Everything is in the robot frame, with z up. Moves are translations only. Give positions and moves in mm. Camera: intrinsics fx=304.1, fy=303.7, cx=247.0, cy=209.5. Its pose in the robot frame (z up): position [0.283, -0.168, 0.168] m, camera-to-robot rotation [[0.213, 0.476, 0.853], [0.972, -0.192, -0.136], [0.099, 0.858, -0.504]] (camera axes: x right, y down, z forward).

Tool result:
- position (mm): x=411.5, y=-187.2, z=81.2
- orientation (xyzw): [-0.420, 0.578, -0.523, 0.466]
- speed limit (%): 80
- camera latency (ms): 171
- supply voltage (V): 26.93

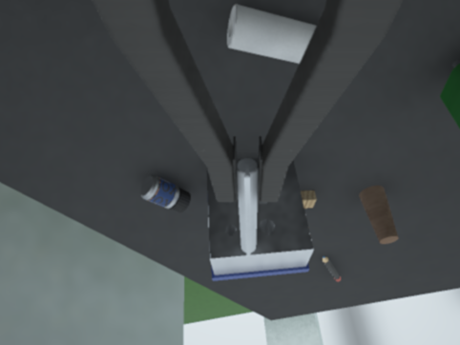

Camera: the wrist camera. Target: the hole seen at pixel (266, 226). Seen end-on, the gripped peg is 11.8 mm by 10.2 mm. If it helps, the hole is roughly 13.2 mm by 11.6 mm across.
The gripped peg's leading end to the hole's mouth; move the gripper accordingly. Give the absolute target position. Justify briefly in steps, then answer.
Now at x=411.5, y=-187.2, z=81.2
Move by x=7.0, y=14.0, z=-16.7
x: 411.5 + 7.0 = 418.5
y: -187.2 + 14.0 = -173.2
z: 81.2 - 16.7 = 64.5
Answer: x=418.5, y=-173.2, z=64.5
